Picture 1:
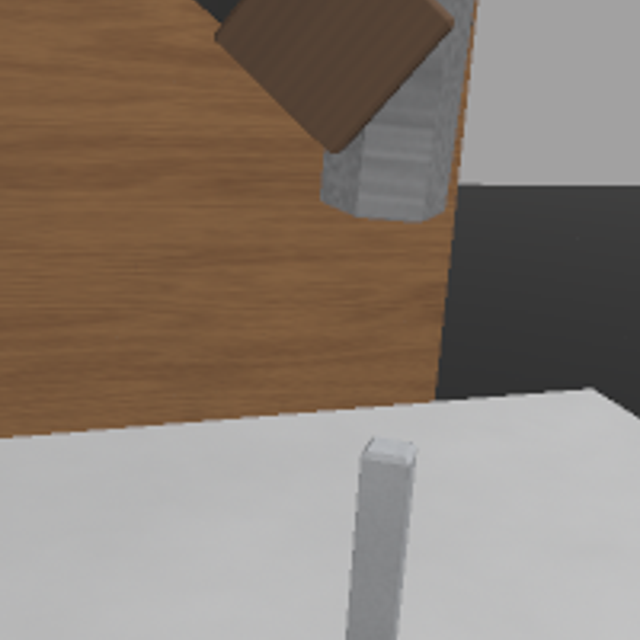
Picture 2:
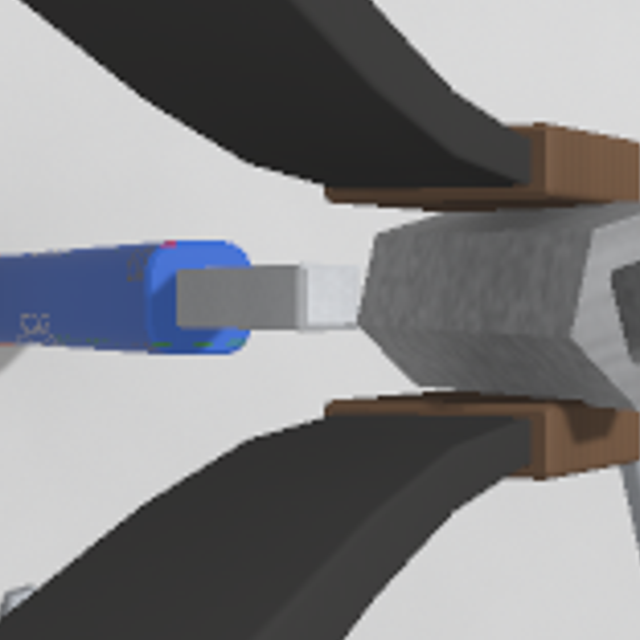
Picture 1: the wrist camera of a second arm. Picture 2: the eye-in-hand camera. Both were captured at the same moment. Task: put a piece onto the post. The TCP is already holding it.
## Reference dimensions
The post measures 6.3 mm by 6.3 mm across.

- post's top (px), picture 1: x=389, y=446
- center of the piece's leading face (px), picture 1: x=382, y=207
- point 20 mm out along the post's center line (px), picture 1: x=404, y=294
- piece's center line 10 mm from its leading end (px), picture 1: x=392, y=119
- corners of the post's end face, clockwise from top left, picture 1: x=373, y=435, x=413, y=441, x=406, y=458, x=365, y=451
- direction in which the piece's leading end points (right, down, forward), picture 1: [-0.12, 0.91, 0.40]
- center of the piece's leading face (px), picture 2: x=432, y=297
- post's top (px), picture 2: x=332, y=297
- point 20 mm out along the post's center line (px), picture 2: x=420, y=297
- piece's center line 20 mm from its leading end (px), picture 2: x=557, y=301
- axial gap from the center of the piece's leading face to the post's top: 29.9 mm
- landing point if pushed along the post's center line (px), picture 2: x=298, y=297
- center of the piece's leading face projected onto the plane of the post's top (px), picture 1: x=363, y=442

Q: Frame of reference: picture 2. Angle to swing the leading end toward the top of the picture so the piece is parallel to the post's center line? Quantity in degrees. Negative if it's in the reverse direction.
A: -1

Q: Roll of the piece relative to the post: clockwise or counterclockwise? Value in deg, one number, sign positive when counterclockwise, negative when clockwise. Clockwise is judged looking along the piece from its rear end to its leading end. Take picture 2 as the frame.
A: 17

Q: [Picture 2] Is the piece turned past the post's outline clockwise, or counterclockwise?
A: counterclockwise

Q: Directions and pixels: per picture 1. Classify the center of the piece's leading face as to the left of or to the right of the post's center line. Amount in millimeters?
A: left, 3.4 mm

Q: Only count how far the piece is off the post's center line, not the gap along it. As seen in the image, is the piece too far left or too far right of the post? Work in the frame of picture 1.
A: Too far left
